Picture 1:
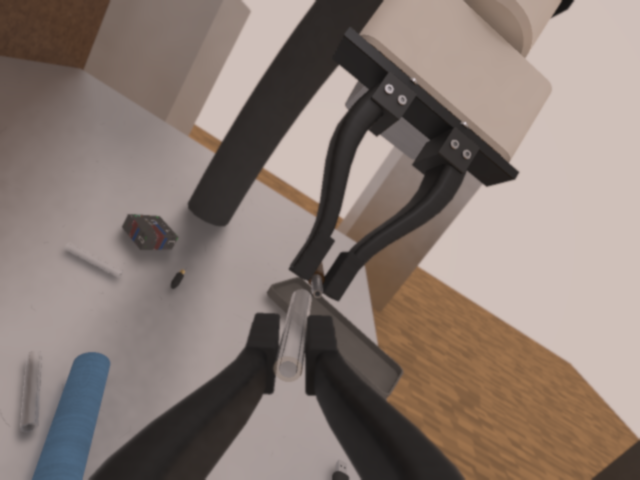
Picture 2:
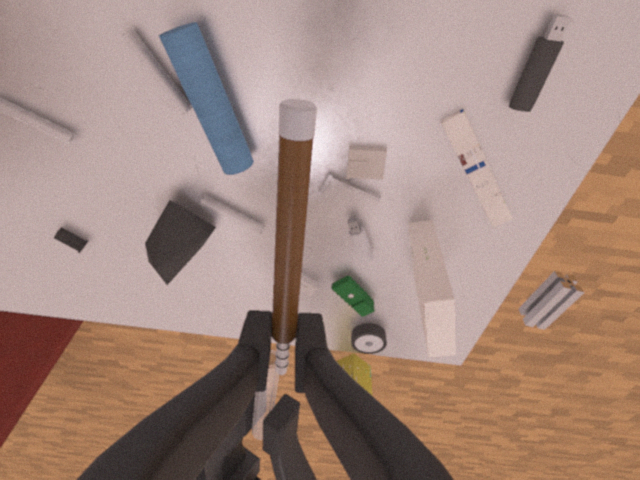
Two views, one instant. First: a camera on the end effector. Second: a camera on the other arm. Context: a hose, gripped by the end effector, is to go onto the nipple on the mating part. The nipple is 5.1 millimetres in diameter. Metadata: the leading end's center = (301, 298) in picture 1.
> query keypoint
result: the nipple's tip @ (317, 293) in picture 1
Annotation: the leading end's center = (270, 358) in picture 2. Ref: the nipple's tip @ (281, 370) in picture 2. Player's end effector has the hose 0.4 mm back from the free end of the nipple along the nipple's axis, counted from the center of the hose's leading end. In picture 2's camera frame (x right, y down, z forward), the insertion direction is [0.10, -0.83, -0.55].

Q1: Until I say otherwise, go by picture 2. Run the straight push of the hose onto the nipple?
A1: Not yet. Swing the hose's back end 3° right and 2° to the near side, pivoting on its leading end. Move the hose 4 mm right and 6 mm to the near side. Then slide it straight on.
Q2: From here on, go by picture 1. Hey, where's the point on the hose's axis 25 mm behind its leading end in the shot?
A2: (296, 324)
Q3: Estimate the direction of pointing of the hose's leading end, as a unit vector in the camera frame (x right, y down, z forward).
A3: [0.03, -0.24, 0.97]
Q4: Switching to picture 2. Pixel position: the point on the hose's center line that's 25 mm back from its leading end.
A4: (265, 395)
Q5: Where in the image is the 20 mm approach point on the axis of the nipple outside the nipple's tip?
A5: (279, 402)
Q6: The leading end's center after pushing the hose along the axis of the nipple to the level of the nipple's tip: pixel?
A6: (270, 357)
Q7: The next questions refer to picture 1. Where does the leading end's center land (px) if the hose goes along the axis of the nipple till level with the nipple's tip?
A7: (301, 297)
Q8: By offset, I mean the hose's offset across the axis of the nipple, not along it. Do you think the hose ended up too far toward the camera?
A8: No
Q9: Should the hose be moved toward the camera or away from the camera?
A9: toward the camera
